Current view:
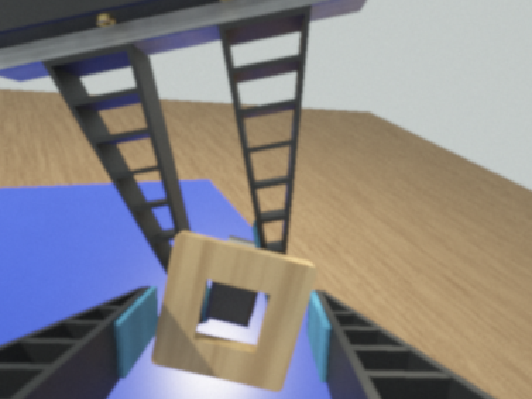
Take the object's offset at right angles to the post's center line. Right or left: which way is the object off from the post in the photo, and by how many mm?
Right, 1 mm

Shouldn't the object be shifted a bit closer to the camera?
Yes

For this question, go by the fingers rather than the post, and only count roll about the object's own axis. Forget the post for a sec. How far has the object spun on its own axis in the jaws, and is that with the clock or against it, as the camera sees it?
13 degrees with the clock
